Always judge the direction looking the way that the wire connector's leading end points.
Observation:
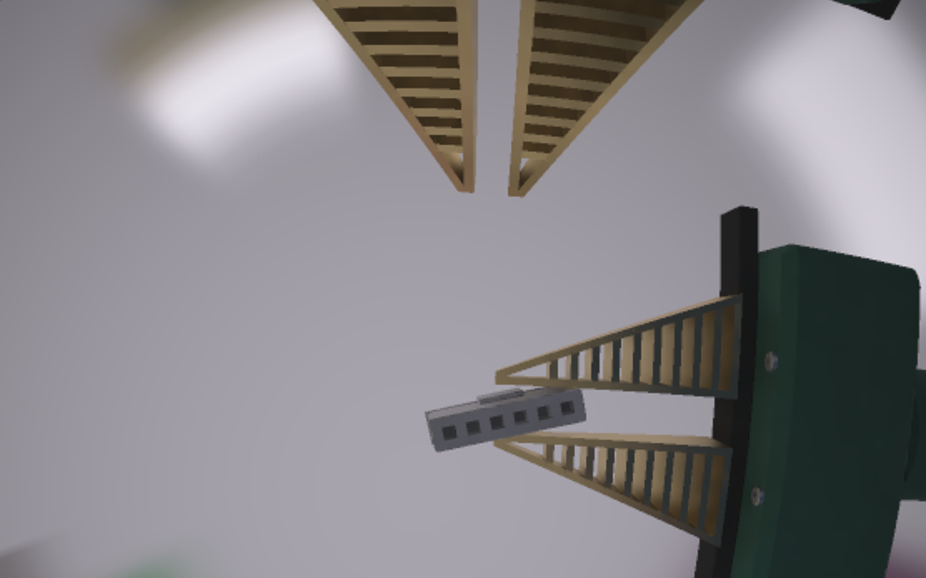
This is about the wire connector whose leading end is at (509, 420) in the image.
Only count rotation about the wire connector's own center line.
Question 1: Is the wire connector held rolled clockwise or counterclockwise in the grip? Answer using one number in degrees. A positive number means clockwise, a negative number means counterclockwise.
13
